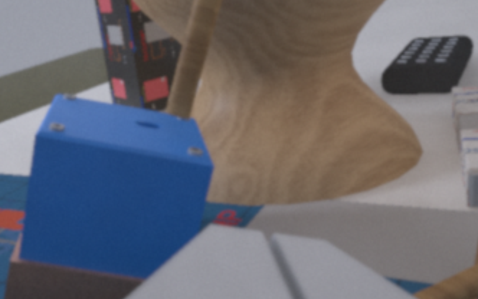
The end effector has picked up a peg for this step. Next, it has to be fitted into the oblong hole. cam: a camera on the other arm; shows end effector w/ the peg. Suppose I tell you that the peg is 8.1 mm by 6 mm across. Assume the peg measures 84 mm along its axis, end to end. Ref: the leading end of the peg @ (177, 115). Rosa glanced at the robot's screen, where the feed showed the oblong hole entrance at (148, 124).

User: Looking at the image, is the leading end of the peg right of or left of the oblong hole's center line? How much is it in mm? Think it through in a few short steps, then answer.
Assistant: Tip at (177, 115), oblong hole at (148, 124)
Gap along the axis ≈ 6.1 mm
Pushed straight in, it lands at (173, 133)
Its miss has a component of 26.3 px right
Scale that way ≈ 3.02 px/mm
Offset = 26.3 / 3.02 = 8.7 mm
Answer: 8.7 mm right
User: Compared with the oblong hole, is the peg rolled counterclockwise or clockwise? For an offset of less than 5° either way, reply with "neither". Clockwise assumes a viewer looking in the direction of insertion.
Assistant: clockwise
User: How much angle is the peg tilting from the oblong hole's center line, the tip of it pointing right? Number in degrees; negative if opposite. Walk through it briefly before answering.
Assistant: Tip at (177, 115)
30 mm back along its center line: (201, 22)
If it were straight, that would be at (197, 22)
The difference has a component of 4.2 px right
At about 3.25 px/mm, that's 4.2 / 3.25 = 1.3 mm
Its tail end leans asin(1.3 / 30) = 2° that way, so its tip points left
Answer: -2
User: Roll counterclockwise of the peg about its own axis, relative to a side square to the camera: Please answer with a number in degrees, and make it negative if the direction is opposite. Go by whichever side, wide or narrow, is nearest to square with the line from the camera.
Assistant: -6
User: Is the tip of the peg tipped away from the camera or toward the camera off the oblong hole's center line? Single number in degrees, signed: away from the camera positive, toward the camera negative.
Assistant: 0
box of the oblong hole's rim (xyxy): [136, 121, 161, 128]
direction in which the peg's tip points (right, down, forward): [-0.23, 0.92, 0.33]
